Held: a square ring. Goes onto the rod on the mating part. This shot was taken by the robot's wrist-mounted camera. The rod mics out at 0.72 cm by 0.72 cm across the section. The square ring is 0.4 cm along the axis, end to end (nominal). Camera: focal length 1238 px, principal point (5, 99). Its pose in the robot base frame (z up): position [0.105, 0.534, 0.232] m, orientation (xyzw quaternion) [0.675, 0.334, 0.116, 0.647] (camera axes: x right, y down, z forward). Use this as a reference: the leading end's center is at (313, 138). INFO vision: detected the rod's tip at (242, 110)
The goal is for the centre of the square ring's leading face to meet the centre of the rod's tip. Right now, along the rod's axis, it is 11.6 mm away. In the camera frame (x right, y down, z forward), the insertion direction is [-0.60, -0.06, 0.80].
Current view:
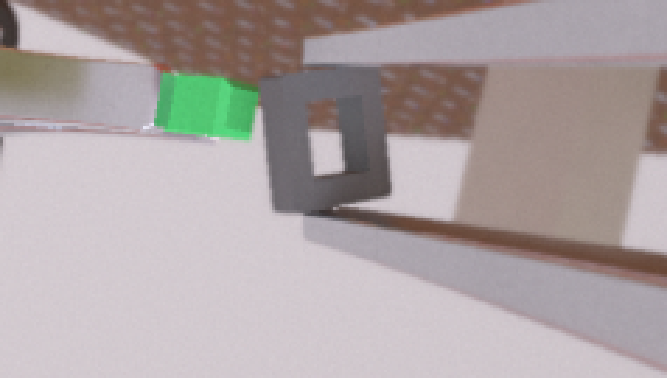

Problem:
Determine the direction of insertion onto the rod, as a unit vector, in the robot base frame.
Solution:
[0.00, -1.00, 0.00]
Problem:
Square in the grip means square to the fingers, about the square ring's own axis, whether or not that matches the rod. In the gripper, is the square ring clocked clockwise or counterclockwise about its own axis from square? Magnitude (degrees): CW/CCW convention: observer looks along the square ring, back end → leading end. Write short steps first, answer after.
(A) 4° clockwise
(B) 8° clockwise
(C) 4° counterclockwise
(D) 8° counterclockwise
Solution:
Across its leading end, its midline runs from (305, 71) to (320, 204)
Square in the fingers, that would run from (309, 70) to (316, 205)
So it's rolled about 4° counterclockwise
Answer: C
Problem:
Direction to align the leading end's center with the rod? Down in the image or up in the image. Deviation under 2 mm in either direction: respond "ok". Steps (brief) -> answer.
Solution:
Leading end at (313, 138), rod at (242, 110)
Gap along the axis ≈ 11.6 mm
Pushed straight on, it lands at (239, 130)
Its miss has a component of 20.0 px down in the image
Scale that way ≈ 7.93 px/mm
Offset = 20.0 / 7.93 = 2.5 mm
Answer: up
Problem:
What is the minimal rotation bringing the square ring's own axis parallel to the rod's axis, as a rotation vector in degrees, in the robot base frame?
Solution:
[5, 0, -7]
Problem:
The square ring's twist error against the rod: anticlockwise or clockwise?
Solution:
The twist error is anticlockwise.
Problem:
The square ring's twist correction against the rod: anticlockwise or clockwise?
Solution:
The twist correction is clockwise.
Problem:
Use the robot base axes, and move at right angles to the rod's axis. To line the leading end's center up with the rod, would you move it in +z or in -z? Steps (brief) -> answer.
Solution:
Move down in the image ≈ -2.5 mm, along [0.23, 0.00, 0.97]
Move away from the camera ≈ 0.2 mm, along [0.97, 0.00, -0.23]
z: -2.5 × 0.97 + 0.2 × -0.23 = -2.5 mm
Answer: -z
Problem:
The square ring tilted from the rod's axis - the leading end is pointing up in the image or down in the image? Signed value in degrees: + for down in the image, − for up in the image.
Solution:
6
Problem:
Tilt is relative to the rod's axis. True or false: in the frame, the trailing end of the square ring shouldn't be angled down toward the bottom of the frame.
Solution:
False
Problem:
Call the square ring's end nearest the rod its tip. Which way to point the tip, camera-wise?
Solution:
Toward the camera.
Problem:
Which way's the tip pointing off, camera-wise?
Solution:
Away from the camera.
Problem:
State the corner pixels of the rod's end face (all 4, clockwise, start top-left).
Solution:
(231, 86), (259, 93), (252, 133), (225, 127)
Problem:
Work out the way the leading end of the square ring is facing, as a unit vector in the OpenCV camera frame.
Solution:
[-0.52, 0.06, 0.85]
